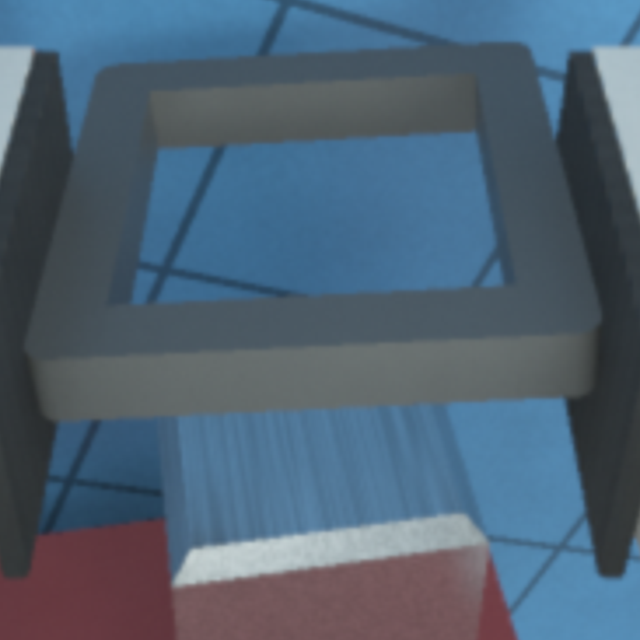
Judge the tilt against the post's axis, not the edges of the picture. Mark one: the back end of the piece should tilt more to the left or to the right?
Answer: right
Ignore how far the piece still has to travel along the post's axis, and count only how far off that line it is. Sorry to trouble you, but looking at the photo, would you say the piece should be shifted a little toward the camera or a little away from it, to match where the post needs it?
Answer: toward
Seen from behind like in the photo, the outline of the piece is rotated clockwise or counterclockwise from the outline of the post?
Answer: clockwise
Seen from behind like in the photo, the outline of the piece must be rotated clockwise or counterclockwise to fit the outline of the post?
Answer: counterclockwise
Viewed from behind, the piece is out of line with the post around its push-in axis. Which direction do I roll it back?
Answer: Counterclockwise
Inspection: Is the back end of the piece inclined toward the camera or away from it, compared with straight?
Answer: The back end is inclined 3° away from the camera.
